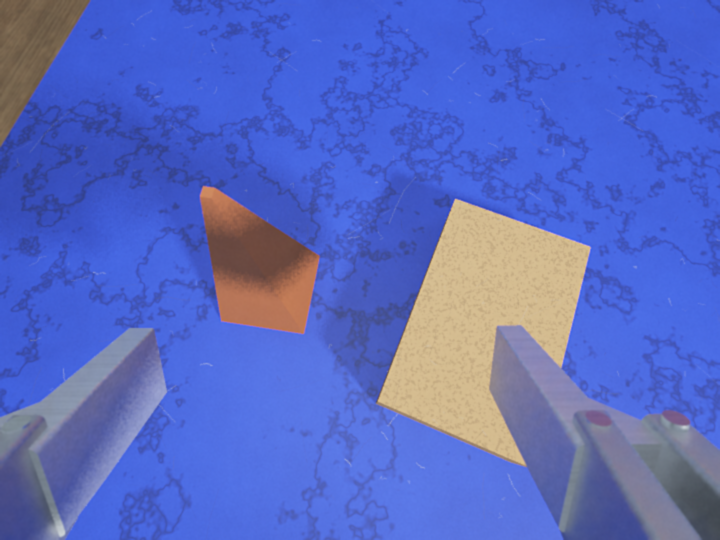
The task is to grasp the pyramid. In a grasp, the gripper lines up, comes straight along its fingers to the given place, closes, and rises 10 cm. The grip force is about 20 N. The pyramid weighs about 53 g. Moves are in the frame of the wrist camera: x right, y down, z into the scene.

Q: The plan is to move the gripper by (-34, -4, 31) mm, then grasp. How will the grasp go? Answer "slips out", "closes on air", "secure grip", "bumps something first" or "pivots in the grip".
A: closes on air

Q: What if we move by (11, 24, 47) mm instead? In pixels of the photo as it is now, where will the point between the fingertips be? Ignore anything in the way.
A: (361, 393)

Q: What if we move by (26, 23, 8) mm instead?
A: (407, 426)

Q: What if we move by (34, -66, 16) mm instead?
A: (429, 160)
